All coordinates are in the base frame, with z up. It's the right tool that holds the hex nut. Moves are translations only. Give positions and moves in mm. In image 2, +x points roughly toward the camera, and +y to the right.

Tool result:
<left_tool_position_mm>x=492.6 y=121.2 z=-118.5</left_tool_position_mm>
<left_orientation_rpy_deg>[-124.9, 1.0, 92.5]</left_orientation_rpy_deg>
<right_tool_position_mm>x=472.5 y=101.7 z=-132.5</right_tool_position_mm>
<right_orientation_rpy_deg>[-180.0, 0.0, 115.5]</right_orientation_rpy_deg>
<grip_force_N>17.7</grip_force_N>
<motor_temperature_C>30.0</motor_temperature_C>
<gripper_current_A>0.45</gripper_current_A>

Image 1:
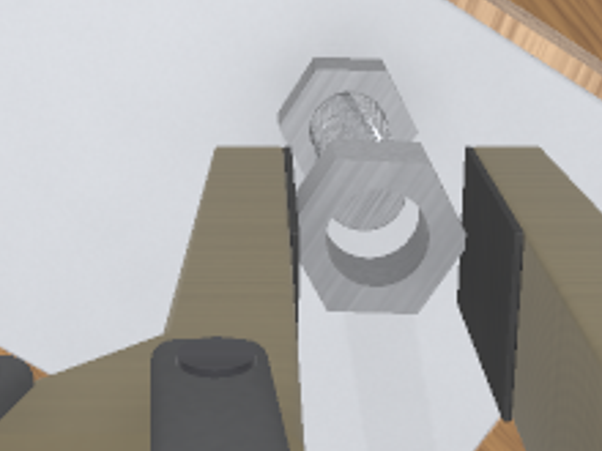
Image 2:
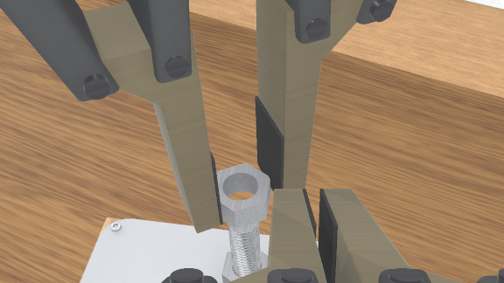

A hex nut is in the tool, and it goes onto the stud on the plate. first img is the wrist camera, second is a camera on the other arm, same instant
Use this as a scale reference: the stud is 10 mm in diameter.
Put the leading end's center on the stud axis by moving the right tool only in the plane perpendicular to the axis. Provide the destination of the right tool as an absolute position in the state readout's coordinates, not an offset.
x=472.5 y=101.7 z=-132.5

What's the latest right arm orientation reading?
[-180.0, 0.0, 115.5]
